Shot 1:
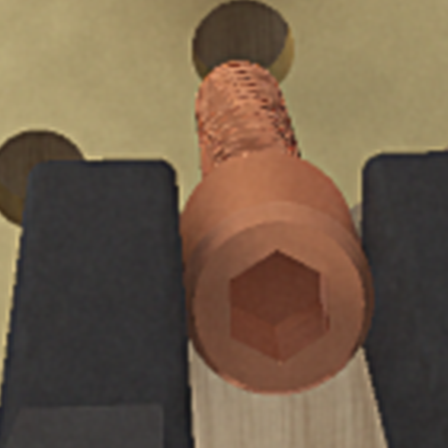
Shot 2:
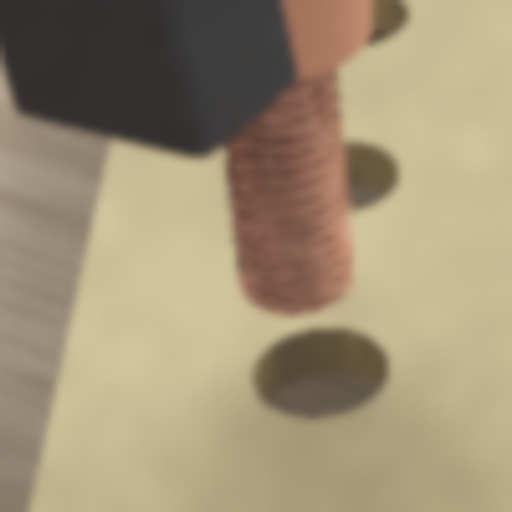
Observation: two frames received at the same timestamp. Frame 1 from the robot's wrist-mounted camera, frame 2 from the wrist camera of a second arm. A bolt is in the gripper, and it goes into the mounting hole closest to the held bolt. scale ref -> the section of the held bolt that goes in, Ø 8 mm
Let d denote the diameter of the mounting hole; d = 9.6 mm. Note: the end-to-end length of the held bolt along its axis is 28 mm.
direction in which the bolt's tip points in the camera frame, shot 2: [-0.02, 0.75, 0.66]
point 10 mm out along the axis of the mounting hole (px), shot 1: [254, 102]
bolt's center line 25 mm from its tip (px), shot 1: [273, 277]
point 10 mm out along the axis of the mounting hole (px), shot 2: [305, 259]
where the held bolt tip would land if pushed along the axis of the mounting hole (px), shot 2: [307, 355]
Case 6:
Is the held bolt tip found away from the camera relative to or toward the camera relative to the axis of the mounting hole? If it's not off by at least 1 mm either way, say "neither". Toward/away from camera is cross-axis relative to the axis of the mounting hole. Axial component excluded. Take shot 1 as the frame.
away
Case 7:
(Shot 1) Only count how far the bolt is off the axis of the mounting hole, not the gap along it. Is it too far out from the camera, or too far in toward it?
Too far out from the camera, 1.6 mm.
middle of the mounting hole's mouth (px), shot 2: [320, 371]
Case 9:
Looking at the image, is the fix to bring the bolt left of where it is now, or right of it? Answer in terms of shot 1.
The fix is to bring it right.
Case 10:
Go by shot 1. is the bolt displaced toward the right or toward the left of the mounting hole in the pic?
toward the left
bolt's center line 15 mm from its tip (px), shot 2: [279, 102]
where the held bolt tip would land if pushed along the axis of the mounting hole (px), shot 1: [232, 69]
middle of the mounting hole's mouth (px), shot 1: [243, 49]
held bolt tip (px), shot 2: [297, 281]
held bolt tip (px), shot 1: [239, 105]
